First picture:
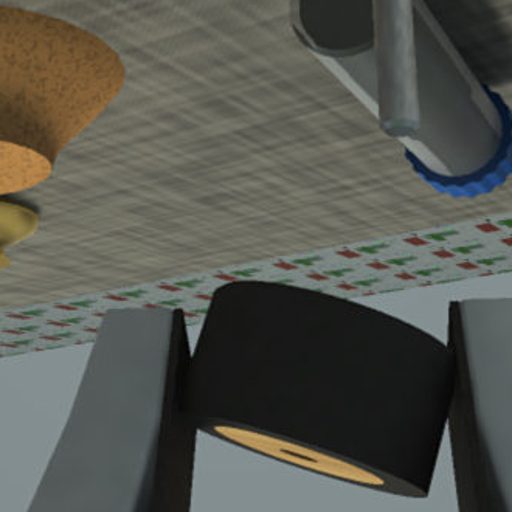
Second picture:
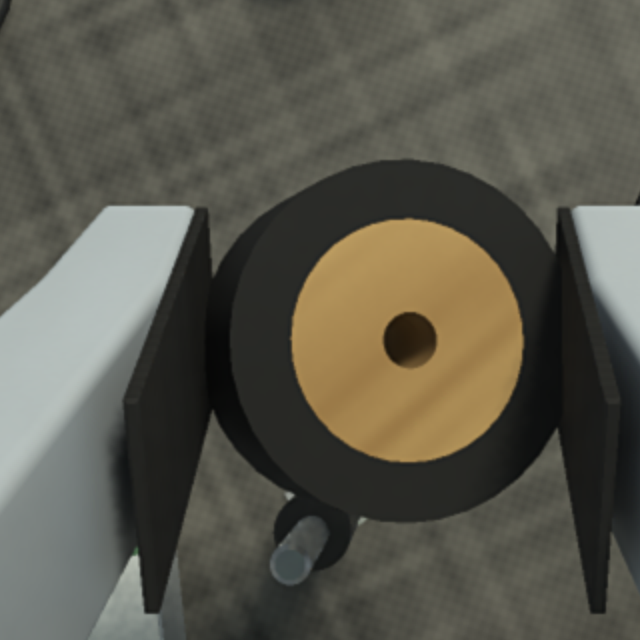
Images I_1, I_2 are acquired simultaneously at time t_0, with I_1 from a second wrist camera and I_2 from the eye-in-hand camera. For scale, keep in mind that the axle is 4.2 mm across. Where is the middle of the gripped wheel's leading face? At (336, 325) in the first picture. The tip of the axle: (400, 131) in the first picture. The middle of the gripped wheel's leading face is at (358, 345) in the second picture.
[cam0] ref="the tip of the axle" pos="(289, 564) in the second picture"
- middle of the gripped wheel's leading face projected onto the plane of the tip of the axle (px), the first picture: (331, 204)
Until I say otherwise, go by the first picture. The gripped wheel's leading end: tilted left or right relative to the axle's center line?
right
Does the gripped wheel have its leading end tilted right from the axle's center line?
yes
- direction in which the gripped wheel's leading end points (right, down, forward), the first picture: [0.31, -0.89, 0.33]
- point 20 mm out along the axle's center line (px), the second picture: (270, 593)
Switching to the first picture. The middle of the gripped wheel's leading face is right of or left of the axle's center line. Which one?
left
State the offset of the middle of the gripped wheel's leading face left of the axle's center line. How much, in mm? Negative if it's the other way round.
8
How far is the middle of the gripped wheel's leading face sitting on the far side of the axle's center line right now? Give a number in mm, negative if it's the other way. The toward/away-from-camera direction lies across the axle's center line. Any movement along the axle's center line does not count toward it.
22
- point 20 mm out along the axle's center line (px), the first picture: (412, 319)
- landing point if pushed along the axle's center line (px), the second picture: (364, 348)
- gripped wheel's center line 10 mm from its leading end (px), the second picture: (390, 342)
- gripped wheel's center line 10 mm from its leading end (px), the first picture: (312, 407)
